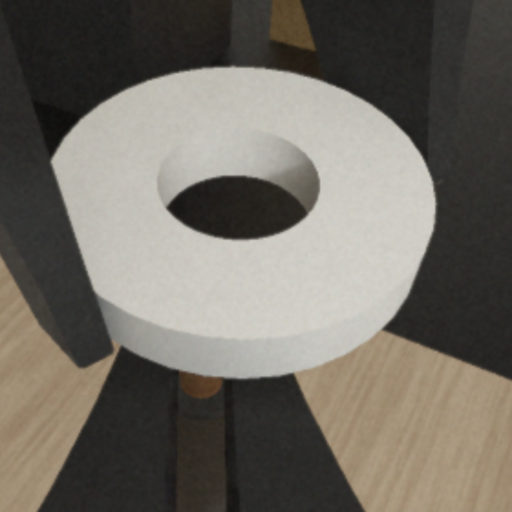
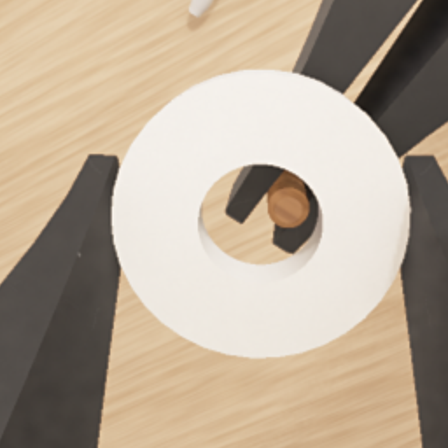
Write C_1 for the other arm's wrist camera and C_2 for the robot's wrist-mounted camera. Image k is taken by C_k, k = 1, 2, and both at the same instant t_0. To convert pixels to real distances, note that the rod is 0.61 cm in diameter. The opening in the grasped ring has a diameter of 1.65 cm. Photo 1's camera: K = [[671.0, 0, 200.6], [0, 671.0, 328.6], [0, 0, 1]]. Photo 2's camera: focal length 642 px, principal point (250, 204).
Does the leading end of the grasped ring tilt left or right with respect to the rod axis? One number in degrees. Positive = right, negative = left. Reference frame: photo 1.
+0.2
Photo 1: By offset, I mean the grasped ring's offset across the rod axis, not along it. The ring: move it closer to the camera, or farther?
Closer
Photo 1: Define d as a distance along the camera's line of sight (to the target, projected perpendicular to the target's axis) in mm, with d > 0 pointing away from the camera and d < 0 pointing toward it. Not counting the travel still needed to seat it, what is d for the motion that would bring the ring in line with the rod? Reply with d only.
-1.8
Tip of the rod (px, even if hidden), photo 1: (201, 252)
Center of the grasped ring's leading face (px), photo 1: (235, 226)
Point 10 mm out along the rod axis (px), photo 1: (201, 184)
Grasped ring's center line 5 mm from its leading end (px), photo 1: (237, 192)
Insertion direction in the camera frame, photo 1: [0.00, 0.58, 0.81]
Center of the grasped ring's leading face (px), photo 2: (260, 210)
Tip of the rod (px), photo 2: (288, 210)
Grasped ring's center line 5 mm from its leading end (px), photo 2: (260, 221)
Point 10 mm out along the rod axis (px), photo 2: (291, 232)
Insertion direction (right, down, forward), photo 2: [0.02, -0.28, 0.96]
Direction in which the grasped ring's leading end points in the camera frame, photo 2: [0.01, -0.28, 0.96]
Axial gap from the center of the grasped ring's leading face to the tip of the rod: 2.3 mm
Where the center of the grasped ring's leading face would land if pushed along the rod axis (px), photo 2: (260, 205)
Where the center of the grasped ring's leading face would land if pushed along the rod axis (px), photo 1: (234, 241)
